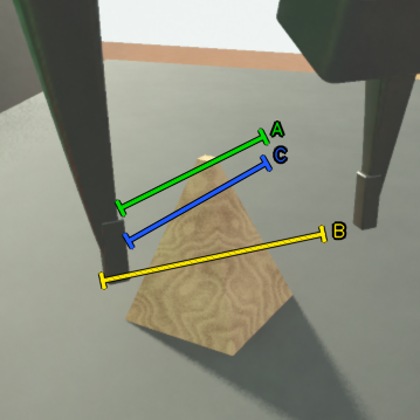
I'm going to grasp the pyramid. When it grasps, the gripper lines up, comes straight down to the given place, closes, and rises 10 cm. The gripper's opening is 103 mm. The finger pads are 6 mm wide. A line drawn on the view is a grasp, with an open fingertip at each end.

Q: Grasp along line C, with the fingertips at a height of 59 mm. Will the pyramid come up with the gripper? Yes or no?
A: Yes
